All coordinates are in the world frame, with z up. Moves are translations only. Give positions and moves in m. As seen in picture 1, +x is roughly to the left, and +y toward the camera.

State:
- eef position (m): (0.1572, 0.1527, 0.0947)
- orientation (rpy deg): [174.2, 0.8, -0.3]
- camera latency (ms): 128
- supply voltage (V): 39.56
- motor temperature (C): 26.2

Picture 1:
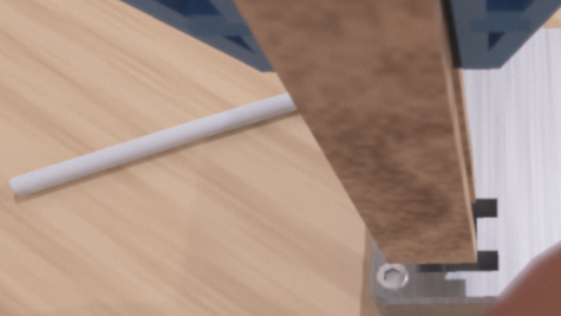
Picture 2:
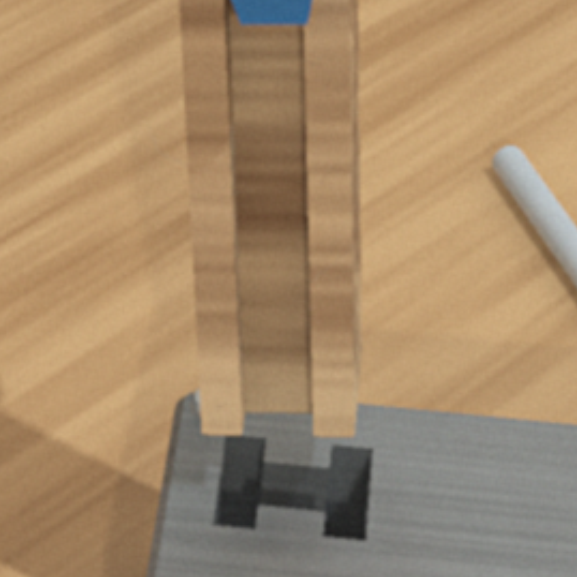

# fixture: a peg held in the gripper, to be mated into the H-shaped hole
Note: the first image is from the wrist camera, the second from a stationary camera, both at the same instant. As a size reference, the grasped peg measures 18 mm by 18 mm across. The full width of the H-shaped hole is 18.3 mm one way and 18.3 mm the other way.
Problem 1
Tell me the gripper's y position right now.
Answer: 0.1527 m

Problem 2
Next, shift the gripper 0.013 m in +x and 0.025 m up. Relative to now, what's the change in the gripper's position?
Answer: (0.0130, 0.0000, 0.0250)

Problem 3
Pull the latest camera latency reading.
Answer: 128 ms
